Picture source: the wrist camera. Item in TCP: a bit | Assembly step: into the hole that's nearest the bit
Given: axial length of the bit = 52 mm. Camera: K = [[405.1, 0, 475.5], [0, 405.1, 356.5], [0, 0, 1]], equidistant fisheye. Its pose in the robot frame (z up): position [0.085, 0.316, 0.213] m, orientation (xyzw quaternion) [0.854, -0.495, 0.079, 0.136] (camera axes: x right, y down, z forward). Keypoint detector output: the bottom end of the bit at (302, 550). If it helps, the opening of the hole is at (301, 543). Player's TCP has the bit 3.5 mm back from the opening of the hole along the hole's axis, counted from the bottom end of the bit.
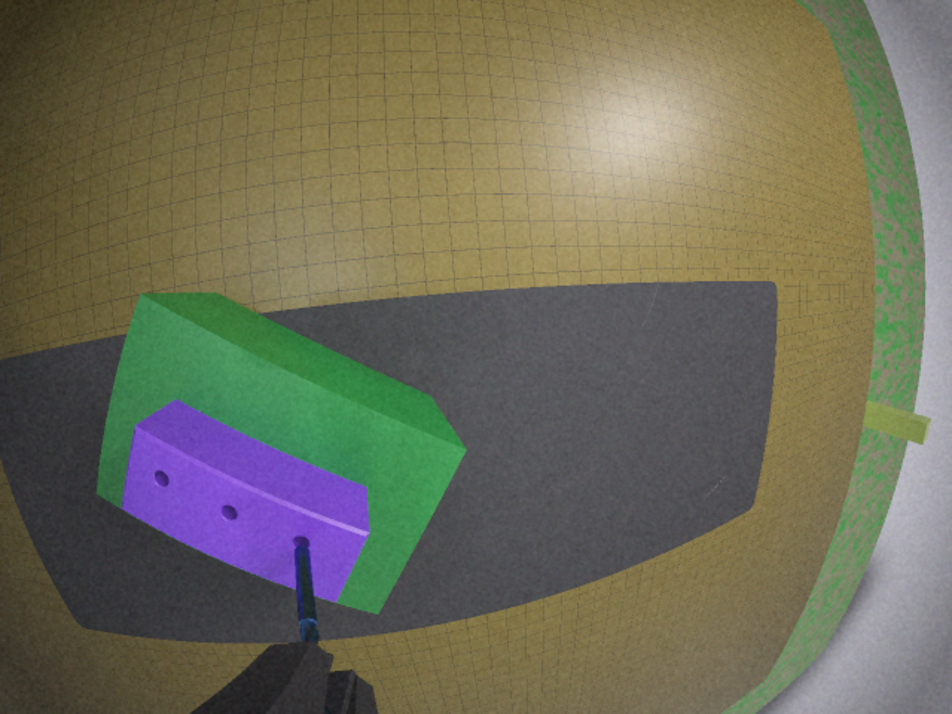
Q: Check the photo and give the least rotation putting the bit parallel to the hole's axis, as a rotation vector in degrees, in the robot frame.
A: [-10, 5, 0]
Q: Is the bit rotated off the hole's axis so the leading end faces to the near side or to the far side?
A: Near side
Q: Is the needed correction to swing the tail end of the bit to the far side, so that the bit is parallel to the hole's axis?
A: No
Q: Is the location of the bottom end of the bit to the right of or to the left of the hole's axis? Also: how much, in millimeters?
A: Right, 1 mm
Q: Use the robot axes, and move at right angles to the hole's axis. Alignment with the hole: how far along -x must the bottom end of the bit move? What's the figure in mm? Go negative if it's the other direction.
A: 1
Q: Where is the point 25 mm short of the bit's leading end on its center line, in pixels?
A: (309, 630)
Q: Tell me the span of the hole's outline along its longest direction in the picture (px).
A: 17 px
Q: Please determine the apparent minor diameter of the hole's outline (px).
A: 13 px
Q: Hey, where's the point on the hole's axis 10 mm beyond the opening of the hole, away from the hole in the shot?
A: (297, 566)
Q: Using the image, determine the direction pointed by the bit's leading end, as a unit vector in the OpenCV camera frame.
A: [-0.37, -0.31, 0.88]
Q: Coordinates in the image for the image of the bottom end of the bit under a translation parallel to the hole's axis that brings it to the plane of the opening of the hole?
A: (303, 542)
